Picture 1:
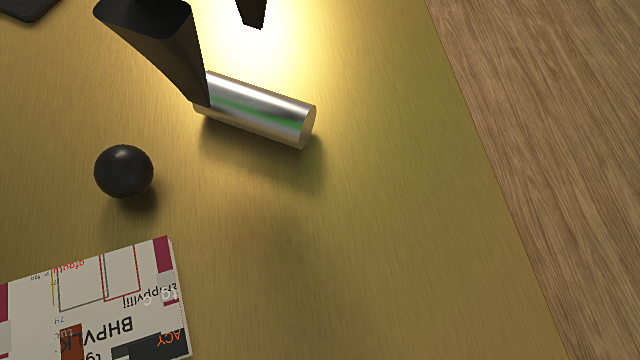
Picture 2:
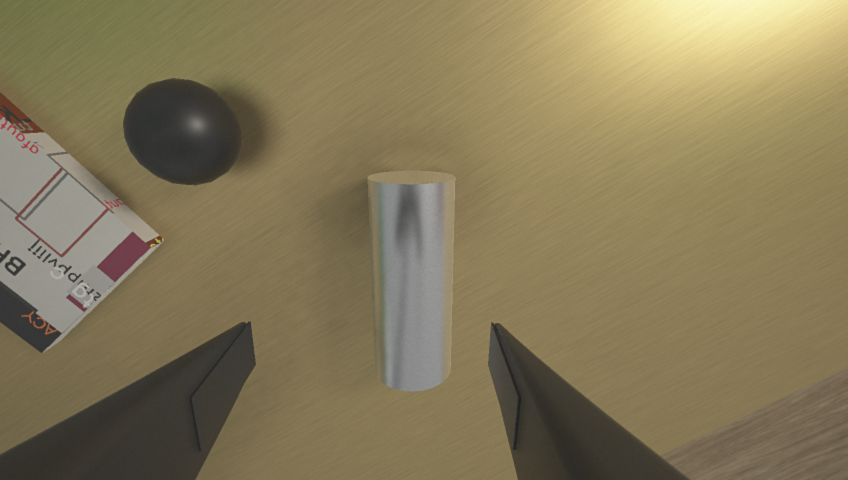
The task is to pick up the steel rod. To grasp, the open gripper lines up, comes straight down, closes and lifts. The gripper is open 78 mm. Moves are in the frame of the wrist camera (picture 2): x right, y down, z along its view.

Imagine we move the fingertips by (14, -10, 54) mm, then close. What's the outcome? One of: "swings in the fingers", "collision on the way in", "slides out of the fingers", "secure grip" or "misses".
slides out of the fingers
